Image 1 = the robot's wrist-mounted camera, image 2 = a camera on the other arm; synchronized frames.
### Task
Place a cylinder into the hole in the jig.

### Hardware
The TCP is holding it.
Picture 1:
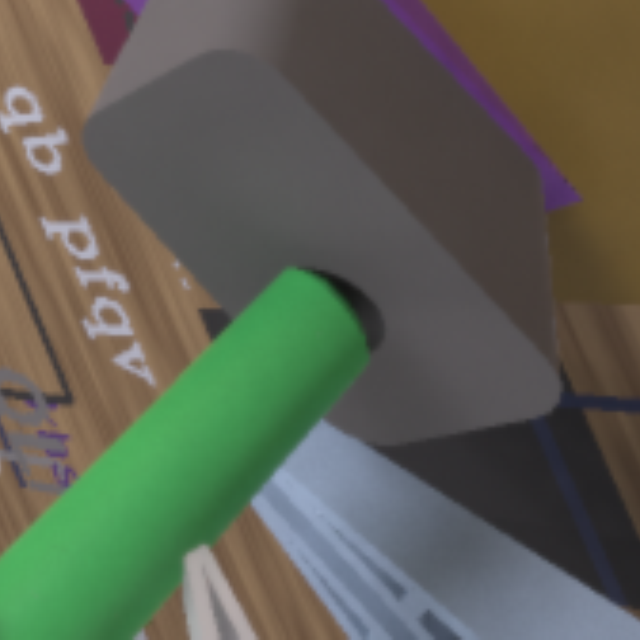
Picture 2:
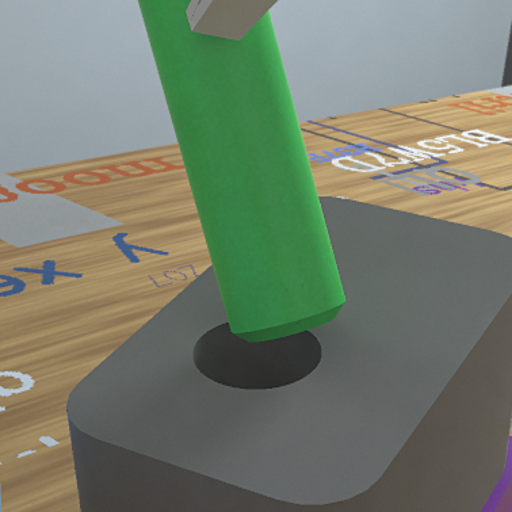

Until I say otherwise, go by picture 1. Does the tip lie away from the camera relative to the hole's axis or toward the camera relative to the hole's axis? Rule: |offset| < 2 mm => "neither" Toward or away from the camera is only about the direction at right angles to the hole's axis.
Toward
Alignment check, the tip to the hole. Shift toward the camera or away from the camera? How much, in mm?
Away, 5 mm
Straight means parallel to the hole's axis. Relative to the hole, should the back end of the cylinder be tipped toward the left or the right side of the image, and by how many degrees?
Toward the right side, 28 degrees
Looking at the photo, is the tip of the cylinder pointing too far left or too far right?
It's pointing too far right.
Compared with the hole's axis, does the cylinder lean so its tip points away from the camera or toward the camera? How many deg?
Toward, 9°
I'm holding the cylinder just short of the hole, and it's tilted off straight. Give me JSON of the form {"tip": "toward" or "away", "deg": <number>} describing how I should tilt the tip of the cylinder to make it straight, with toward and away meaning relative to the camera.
{"tip": "away", "deg": 9}
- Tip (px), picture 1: [330, 310]
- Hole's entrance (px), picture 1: [327, 312]
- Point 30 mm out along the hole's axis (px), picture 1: [300, 488]
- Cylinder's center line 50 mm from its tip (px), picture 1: [116, 541]
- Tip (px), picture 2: [291, 328]
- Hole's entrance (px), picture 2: [257, 352]
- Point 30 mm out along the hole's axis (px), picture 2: [252, 166]
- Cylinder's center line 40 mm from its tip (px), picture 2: [218, 59]
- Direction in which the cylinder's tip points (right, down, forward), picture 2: [0.27, 0.95, 0.17]
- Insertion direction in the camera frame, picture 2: [0.02, 0.81, 0.59]
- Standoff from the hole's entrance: 3 mm
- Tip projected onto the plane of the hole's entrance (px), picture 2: [291, 348]
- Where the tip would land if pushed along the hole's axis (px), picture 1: [333, 292]
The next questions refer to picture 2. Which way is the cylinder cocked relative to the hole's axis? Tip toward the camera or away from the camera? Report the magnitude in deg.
Toward, 26°
